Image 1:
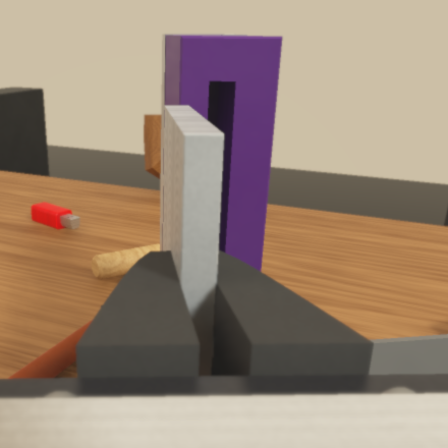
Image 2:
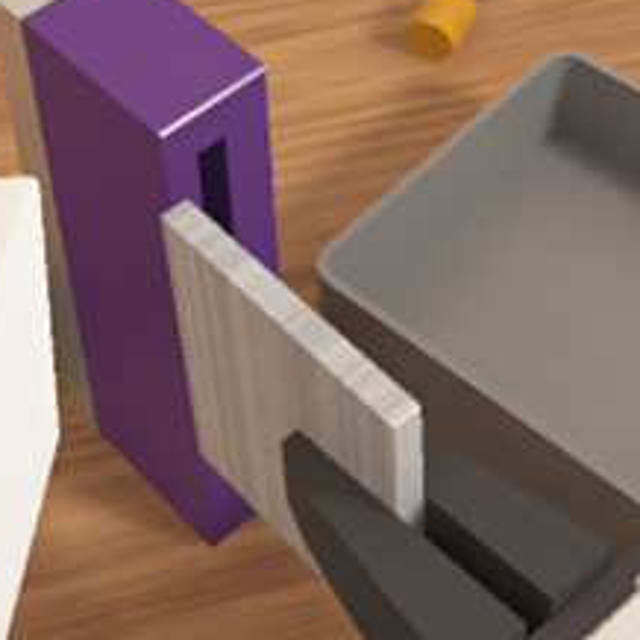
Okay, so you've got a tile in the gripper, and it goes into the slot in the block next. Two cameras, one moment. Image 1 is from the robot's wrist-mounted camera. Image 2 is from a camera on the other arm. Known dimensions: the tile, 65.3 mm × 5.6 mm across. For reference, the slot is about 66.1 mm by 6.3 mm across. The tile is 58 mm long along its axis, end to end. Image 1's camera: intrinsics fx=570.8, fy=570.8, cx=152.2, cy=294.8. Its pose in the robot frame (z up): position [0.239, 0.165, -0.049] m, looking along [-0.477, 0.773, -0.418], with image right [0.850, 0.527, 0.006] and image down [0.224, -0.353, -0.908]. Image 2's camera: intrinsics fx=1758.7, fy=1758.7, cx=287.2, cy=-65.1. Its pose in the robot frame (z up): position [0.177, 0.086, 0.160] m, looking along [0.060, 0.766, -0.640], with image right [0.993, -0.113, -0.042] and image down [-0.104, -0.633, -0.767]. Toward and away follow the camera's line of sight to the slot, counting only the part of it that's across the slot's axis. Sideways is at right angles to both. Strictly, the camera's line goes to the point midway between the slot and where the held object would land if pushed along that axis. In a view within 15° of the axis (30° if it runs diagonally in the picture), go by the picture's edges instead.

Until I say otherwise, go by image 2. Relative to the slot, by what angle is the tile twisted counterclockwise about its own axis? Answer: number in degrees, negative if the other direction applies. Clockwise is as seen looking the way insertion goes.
0.0
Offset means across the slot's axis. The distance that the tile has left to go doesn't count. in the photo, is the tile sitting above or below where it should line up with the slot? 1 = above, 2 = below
2
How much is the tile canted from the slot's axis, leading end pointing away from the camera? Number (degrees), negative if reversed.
3.1
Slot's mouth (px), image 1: (215, 218)
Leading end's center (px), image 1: (173, 241)
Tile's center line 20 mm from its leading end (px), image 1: (179, 267)
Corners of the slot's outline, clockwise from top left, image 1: (209, 81), (236, 81), (220, 331), (198, 331)
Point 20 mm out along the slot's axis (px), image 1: (229, 244)
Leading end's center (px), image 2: (193, 333)
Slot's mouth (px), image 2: (223, 270)
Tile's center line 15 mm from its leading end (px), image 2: (245, 383)
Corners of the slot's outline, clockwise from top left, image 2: (196, 154), (225, 135), (247, 370), (222, 389)
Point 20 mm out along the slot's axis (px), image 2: (297, 334)
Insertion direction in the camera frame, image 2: [-0.67, -0.46, 0.59]
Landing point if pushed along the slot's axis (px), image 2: (179, 319)
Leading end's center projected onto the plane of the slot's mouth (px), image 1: (172, 235)
